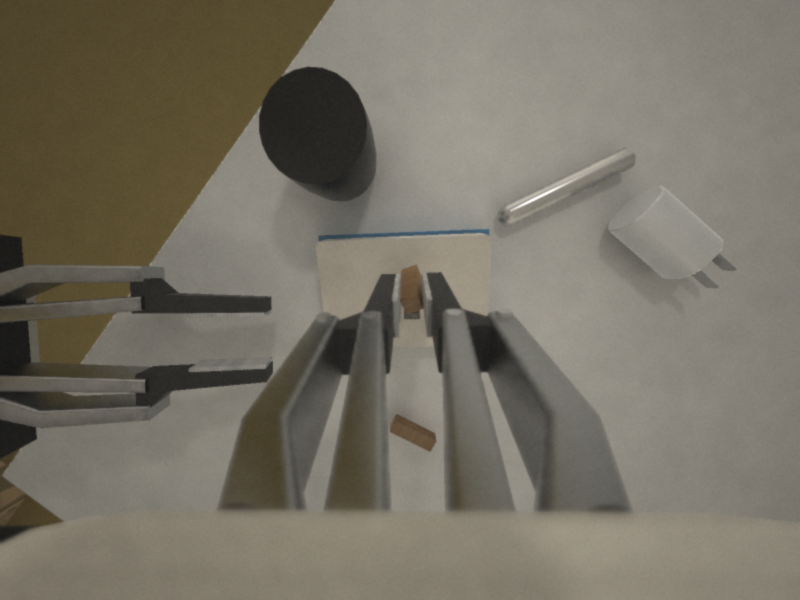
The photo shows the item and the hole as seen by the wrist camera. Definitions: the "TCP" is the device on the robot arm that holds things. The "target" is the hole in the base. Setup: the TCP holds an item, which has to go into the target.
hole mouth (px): (412, 312)
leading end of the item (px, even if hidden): (411, 273)
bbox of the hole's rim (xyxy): [404, 304, 420, 319]
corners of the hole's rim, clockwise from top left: (404, 305), (419, 304), (420, 319), (404, 319)
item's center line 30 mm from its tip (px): (412, 303)
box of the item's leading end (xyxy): [402, 264, 421, 281]
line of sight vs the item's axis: 28°
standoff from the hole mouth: 6.5 mm
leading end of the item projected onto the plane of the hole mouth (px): (411, 271)
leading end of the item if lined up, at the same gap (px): (412, 315)
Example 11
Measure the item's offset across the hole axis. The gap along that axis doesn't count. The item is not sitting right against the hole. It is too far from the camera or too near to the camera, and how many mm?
Too near to the camera, by 25.3 mm.
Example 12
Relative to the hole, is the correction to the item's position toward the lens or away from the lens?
Away from the lens
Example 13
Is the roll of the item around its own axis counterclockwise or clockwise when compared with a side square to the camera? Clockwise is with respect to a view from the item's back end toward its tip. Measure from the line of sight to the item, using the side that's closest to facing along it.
counterclockwise
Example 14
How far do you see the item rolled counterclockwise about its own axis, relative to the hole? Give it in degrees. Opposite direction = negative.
20
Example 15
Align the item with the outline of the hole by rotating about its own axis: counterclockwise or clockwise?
clockwise
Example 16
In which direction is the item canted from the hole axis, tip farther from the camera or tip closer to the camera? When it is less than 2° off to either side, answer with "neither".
closer
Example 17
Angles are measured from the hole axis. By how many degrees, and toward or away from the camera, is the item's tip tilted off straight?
16 degrees, toward the camera.
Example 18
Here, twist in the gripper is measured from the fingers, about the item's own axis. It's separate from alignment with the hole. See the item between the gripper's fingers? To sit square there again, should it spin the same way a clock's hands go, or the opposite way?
It should spin the same way as a clock's hands, by 20°.
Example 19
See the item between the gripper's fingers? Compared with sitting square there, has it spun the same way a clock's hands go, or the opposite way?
It has spun the opposite way to a clock's hands, by 20°.
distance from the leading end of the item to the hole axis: 25.3 mm
